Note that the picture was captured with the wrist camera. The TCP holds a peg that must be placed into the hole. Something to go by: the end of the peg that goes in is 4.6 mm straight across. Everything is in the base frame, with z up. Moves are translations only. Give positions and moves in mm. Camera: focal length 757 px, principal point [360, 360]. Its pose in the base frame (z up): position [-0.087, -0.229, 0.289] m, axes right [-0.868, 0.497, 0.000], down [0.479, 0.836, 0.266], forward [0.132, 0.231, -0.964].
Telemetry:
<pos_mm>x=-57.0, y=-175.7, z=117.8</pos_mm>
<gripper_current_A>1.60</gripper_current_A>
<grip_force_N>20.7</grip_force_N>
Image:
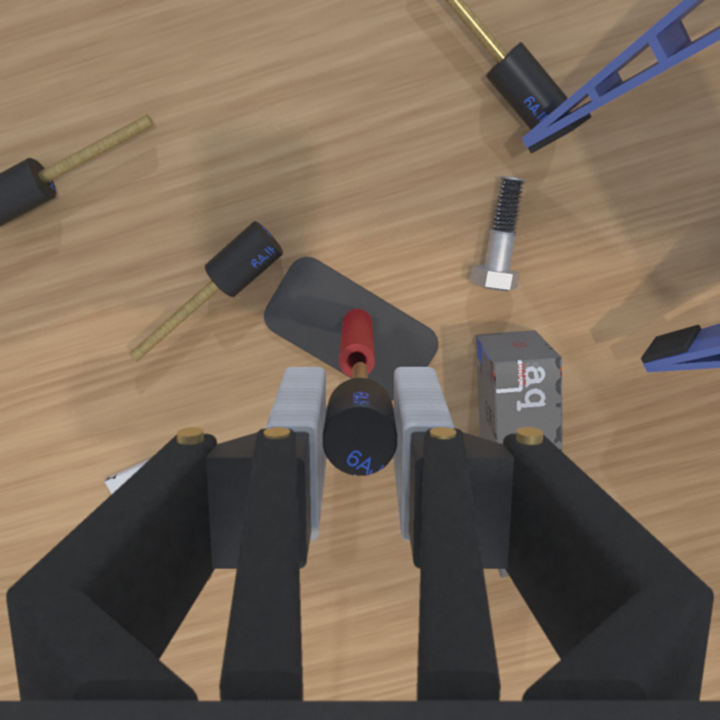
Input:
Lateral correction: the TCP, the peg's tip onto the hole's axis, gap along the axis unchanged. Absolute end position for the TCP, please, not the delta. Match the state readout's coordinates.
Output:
x=-55.9, y=-175.9, z=117.8
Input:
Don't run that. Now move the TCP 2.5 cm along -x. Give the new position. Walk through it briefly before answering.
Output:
Now at x=-57.0, y=-175.7, z=117.8
Move by x=-25.0, y=0.0, z=0.0
x: -57.0 - 25.0 = -82.0
y: -175.7 + 0.0 = -175.7
z: 117.8 + 0.0 = 117.8
Final answer: x=-82.0, y=-175.7, z=117.8
